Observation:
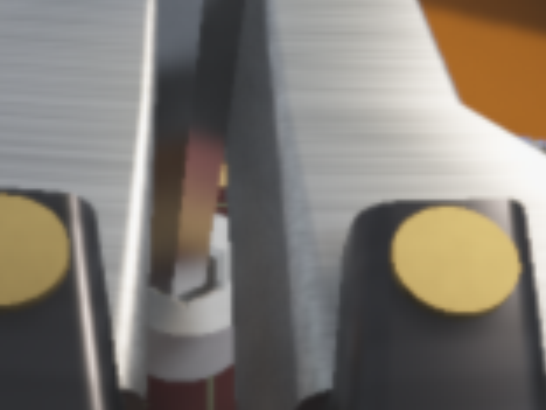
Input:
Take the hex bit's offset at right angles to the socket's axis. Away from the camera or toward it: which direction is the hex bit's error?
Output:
Toward the camera.
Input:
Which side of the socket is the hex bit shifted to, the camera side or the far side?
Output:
The camera side, 1.7 mm.
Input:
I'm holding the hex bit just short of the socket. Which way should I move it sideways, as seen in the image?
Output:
Right.
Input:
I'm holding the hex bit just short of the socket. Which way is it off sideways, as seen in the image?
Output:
Left.
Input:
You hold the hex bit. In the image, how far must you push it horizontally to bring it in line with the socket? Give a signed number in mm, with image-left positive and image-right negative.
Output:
-1.1 mm
